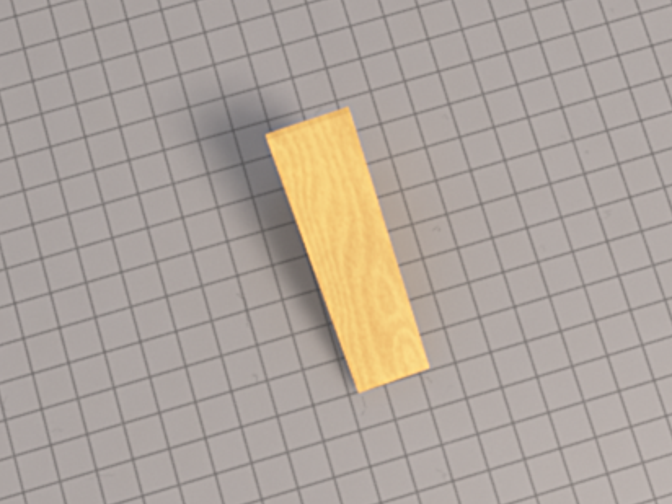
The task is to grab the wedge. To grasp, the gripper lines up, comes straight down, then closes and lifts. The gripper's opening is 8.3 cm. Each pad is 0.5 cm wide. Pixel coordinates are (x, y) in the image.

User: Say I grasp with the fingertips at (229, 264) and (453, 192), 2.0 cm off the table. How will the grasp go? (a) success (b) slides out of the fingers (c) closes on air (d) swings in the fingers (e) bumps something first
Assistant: a
